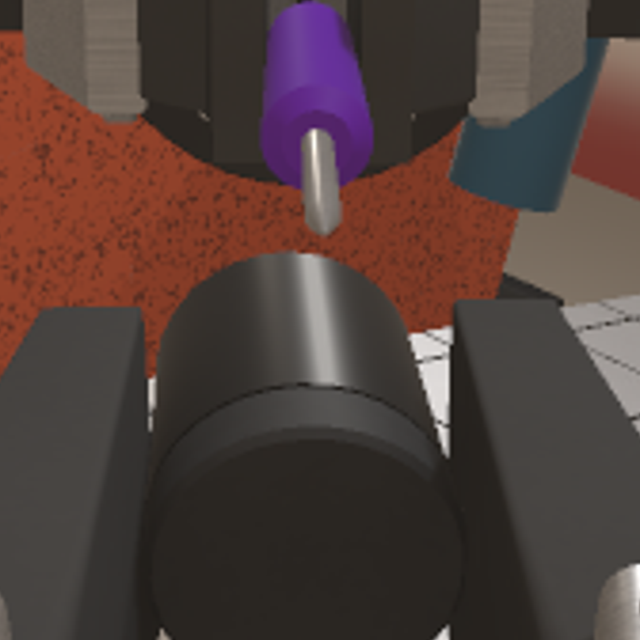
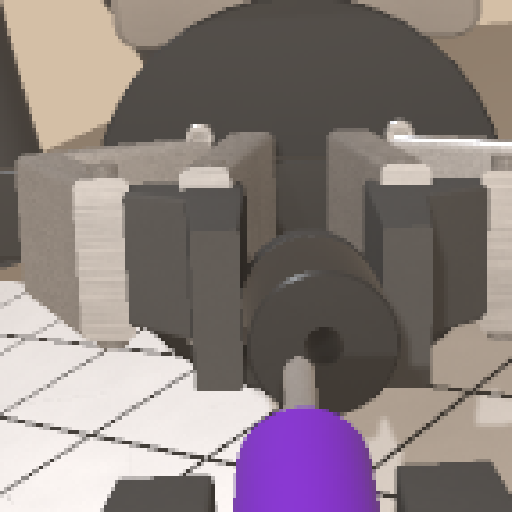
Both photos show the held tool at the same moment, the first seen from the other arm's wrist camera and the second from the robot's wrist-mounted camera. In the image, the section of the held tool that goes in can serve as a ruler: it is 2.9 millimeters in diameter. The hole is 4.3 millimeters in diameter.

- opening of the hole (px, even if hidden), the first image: (284, 368)
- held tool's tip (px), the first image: (324, 234)
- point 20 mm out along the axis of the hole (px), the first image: (272, 257)
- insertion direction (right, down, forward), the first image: [0.05, 0.41, -0.91]
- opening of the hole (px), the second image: (324, 346)
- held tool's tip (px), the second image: (298, 357)
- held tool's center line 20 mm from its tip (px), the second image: (302, 434)
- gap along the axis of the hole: 15.6 mm
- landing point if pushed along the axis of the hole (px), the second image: (288, 316)
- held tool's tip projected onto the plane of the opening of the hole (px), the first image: (342, 318)

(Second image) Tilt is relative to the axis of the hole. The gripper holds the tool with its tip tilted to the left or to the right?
The tip is tilted to the right.

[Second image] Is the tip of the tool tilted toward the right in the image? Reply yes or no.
yes

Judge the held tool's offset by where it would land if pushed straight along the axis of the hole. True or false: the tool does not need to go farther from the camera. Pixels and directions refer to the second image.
False

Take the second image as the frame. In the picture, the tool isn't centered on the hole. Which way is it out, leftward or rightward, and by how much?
Leftward, 2.9 mm

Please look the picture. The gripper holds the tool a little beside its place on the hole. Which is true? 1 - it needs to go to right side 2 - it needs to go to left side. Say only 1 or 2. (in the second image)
1

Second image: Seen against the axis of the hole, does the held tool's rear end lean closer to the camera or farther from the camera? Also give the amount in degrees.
1.1 deg farther
